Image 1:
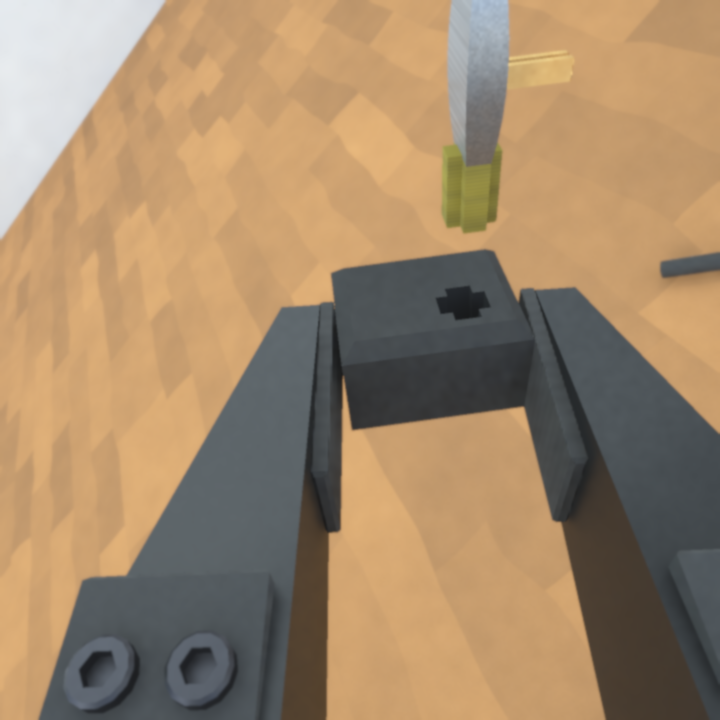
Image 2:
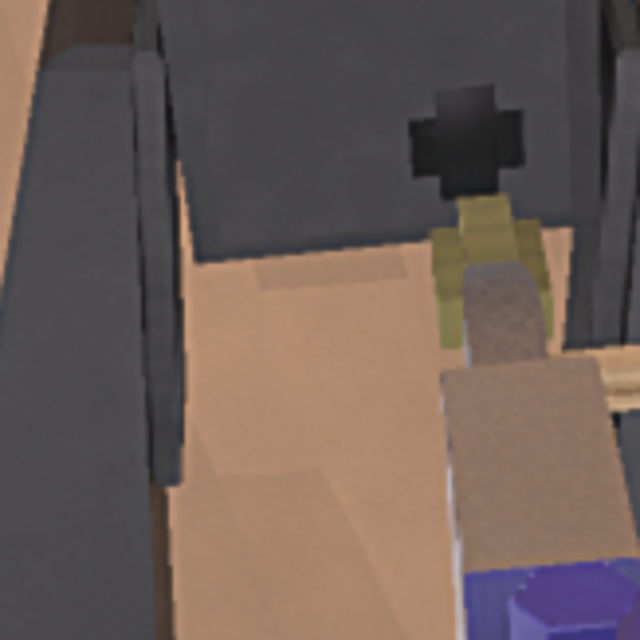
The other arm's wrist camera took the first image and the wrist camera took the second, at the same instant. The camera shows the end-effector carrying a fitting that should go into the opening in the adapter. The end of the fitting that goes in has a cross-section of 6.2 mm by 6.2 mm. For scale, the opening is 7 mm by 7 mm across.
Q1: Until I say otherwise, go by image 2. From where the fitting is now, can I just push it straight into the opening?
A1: Yes. It's lined up and straight, so push it straight in.
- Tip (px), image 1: (468, 219)
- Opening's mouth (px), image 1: (462, 302)
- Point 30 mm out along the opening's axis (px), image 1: (472, 80)
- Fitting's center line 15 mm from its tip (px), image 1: (474, 96)
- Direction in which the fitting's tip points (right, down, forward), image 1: [0.08, 0.71, 0.70]
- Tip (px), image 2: (485, 246)
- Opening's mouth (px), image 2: (467, 143)
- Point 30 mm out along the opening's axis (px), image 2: (501, 379)
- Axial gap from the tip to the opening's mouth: 1.35 cm
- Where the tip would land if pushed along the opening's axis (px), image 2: (470, 149)
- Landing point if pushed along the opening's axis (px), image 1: (464, 303)
